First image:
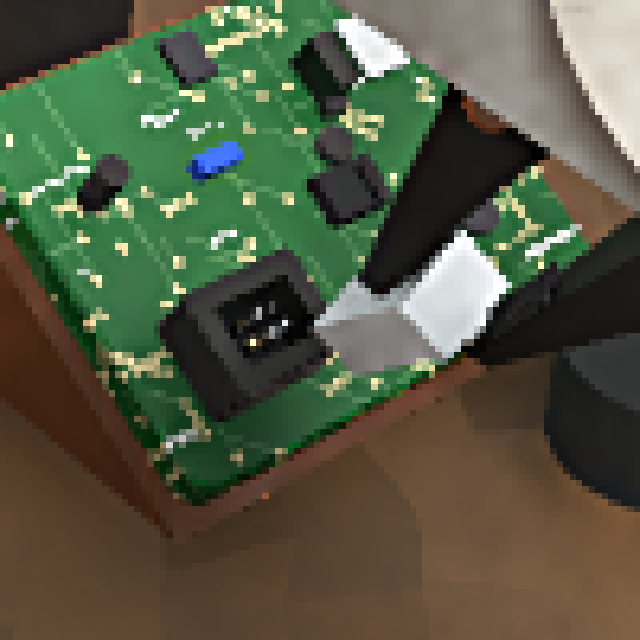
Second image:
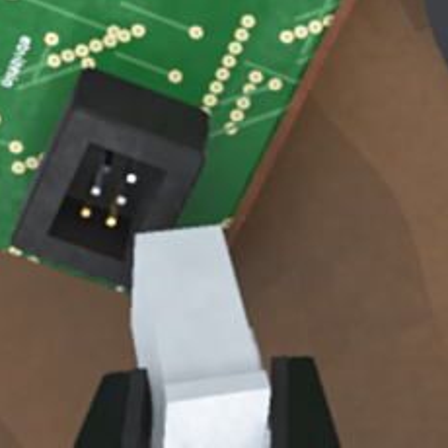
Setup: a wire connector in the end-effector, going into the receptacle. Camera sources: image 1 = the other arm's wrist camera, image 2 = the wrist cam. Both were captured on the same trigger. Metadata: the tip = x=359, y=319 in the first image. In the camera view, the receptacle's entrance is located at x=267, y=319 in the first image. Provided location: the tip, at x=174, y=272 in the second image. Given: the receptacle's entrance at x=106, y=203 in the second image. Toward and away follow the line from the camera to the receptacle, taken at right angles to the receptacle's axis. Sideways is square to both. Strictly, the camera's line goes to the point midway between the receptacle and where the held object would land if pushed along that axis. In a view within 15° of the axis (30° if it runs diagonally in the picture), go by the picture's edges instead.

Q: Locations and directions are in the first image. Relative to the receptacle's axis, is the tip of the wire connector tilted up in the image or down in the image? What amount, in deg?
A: Up, 15°
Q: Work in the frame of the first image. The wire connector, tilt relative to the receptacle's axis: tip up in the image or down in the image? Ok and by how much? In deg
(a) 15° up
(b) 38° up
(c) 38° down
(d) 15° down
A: a
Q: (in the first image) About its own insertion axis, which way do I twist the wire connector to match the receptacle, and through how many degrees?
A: Clockwise, through 20 degrees.
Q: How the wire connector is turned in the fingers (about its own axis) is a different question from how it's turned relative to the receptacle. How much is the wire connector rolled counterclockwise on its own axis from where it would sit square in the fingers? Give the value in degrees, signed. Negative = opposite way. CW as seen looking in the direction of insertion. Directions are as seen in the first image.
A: -10
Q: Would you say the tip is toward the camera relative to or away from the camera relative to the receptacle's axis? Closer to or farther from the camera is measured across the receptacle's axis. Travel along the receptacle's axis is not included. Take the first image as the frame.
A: Away
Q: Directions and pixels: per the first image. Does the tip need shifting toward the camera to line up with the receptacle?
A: Yes
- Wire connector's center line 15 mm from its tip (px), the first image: x=423, y=303
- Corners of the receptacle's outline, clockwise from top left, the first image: x=213, y=308, x=284, y=273, x=321, y=330, x=250, y=367
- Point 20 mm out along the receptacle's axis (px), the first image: x=332, y=254
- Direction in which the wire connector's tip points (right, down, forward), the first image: [-0.46, 0.05, 0.89]
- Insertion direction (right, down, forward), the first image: [-0.38, 0.32, 0.87]
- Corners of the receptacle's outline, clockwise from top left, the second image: x=89, y=141, x=168, y=171, x=124, y=262, x=46, y=234
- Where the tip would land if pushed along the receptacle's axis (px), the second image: x=183, y=203
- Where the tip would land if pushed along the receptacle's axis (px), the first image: x=317, y=358
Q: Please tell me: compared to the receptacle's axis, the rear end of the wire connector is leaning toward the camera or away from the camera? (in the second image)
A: Away
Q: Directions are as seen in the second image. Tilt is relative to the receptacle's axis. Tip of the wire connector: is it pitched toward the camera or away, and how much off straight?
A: Toward, 8°
